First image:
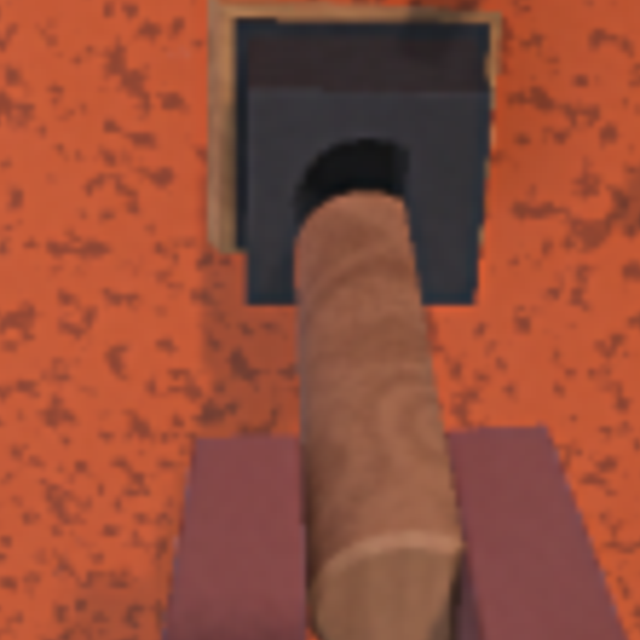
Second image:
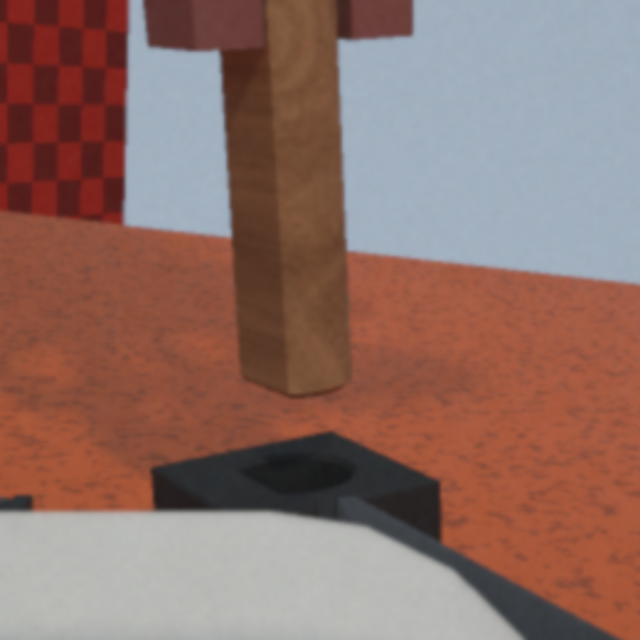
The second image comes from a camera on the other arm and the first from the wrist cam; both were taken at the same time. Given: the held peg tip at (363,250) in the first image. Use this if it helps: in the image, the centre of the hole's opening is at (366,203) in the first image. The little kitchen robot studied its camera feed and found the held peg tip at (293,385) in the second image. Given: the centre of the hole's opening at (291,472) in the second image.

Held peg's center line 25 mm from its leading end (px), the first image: (376,365)
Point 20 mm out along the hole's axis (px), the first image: (376,282)
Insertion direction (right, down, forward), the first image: [0.00, -0.42, 0.91]
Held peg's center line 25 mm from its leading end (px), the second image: (283,203)
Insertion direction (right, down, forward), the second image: [0.05, 0.96, 0.27]
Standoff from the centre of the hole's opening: 12 mm
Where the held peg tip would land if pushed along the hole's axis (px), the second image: (298,471)
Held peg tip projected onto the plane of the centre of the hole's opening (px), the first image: (357,203)
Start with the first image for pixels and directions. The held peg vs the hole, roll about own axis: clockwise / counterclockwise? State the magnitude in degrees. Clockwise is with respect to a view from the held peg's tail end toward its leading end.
Counterclockwise, 3°
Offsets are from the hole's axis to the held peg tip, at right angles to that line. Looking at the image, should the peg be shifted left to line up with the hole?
No
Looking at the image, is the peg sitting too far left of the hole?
Yes
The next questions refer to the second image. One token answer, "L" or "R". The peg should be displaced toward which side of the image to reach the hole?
L
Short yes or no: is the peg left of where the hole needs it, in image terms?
No
